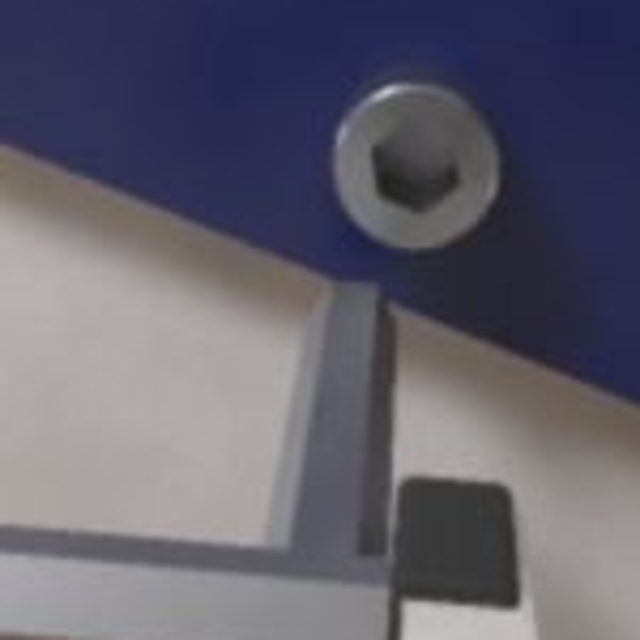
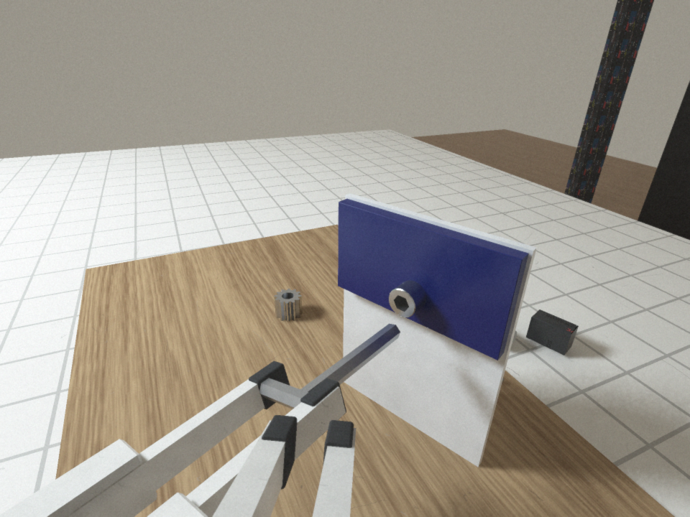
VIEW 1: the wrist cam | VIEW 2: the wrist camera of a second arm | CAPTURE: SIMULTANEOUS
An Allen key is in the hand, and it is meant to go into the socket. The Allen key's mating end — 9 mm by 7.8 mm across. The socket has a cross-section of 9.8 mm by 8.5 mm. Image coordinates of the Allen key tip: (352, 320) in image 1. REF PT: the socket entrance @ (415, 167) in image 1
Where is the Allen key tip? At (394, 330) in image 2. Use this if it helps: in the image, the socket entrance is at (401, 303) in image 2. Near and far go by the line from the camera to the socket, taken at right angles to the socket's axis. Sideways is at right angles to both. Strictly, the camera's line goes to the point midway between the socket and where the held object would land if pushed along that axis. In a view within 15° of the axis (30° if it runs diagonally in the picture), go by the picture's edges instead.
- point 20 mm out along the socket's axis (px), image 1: (411, 221)
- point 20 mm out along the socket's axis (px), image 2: (378, 320)
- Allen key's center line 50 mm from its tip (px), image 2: (332, 378)
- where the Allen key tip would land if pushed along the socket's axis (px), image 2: (398, 326)
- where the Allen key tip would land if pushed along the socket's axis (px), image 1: (354, 307)
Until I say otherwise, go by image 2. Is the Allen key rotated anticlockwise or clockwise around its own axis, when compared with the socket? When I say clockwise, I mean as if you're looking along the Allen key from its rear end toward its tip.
anticlockwise
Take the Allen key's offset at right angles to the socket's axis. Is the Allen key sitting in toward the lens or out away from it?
out
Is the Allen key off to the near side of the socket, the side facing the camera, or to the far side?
far
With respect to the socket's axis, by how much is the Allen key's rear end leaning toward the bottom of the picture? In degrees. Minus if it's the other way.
-1
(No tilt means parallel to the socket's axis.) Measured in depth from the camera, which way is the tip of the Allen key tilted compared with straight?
Away from the camera
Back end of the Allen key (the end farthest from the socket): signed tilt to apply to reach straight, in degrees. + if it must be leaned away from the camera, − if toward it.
2°
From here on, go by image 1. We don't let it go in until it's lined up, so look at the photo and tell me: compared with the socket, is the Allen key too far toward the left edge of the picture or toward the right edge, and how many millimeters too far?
Toward the left edge, 4 mm
